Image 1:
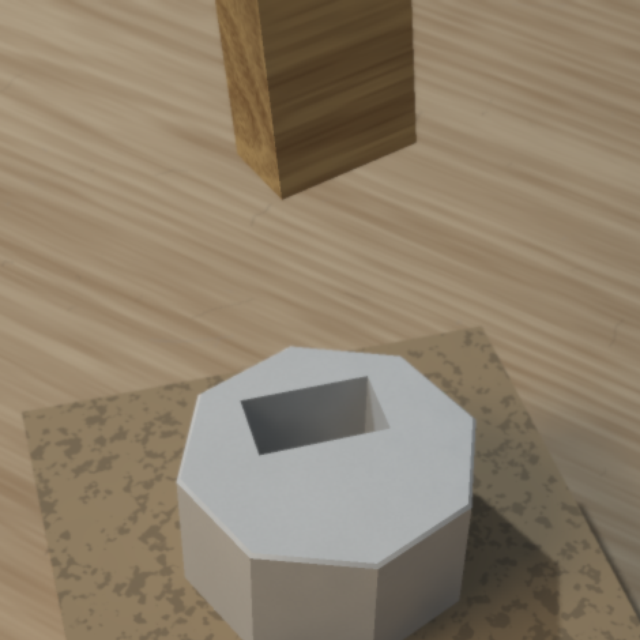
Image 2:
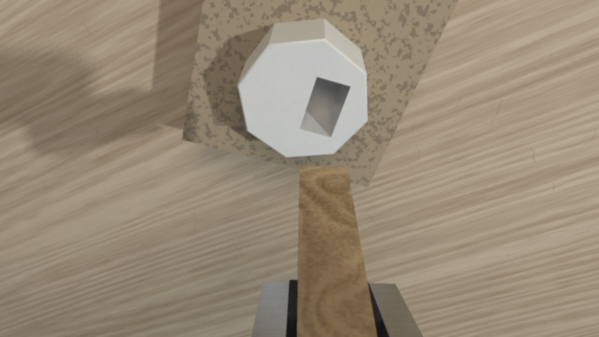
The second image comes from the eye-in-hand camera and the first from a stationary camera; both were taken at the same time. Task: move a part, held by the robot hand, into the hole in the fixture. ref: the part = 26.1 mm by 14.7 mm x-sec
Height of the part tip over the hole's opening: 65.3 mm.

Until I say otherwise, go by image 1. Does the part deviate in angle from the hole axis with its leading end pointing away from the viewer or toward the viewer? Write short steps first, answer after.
If it were straight, the part would be seen about 54° from end-on
It's seen about 53° from end-on
Its back end leans 54 - 53 = 1° toward the viewer, so its leading end points away from the viewer
=> Away
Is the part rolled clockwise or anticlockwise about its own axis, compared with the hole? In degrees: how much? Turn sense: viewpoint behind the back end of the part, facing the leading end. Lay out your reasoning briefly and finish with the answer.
Across its leading end, its midline runs from [262, 177] to [390, 124]
Matched to the hole, that would run from [254, 166] to [398, 134]
So it's rolled about 15° anticlockwise
=> Anticlockwise, 15°
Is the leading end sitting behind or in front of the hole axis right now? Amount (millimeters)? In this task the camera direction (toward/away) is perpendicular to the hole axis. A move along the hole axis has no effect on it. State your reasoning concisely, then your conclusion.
Image 1: leading end at [327, 150], hole at [315, 414]
Image 2: leading end at [321, 200], hole at [324, 108]
Let g be the gap along the axis, d the offset away from image 1's camera, and s the offset to the right in image 1
s ≈ 1.5 mm
In image 1 it looks 44.1 mm out along the axis: 0.69 g + 0.72 d = 44.1
In image 2 it looks -1.9 mm across the axis (right is positive): 0.8 d - 0.59 s = -1.9
Solving: g = 65.2 mm, d = -1.3 mm
=> In front, 1.3 mm
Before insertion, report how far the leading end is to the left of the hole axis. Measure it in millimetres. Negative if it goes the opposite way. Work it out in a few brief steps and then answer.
Leading end at [327, 150], hole at [315, 414]
Gap along the axis ≈ 65.3 mm
Pushed straight in, it lands at [322, 419]
Its miss has a component of 7.4 px to the right
Scale that way ≈ 5.03 px/mm
Offset = 7.4 / 5.03 = 1.5 mm
=> -1.5
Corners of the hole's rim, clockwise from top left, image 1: [240, 400], [367, 375], [390, 428], [259, 455]
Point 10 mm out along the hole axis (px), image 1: [315, 379]
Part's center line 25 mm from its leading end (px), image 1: [316, 20]
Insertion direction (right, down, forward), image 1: [-0.08, 0.71, 0.70]
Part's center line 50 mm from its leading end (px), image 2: [329, 324]
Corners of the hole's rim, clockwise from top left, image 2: [316, 76], [350, 86], [331, 137], [299, 128]
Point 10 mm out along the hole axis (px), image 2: [324, 118]
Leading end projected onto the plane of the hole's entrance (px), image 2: [320, 109]
